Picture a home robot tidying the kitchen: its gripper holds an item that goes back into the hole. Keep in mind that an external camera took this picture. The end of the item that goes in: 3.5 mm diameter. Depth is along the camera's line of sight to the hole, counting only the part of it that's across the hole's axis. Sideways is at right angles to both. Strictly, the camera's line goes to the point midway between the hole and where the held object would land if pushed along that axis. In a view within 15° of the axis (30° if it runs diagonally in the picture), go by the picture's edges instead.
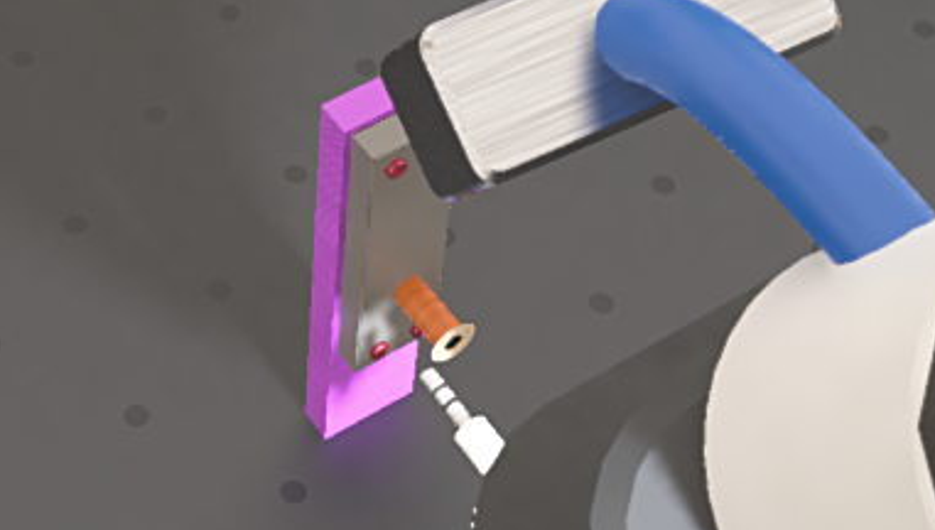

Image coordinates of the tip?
[425, 372]

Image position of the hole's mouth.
[453, 342]

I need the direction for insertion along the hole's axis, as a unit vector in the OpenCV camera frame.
[-0.49, -0.61, 0.62]

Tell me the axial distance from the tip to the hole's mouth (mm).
2

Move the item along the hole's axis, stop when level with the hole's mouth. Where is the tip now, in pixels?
[418, 363]

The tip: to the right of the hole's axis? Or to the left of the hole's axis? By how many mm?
8 mm left

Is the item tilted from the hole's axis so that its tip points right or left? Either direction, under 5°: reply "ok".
ok

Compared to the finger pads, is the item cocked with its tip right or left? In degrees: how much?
0°

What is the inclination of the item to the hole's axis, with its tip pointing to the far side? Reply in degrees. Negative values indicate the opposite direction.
-5

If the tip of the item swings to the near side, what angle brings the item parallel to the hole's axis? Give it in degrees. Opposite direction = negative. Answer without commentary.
-5
